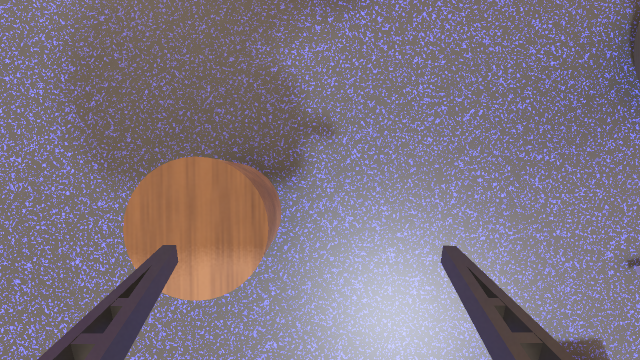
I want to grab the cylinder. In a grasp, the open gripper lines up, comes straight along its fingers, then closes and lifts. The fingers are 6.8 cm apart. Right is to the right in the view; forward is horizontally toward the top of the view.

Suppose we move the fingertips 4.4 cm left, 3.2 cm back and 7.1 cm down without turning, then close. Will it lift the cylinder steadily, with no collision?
No.
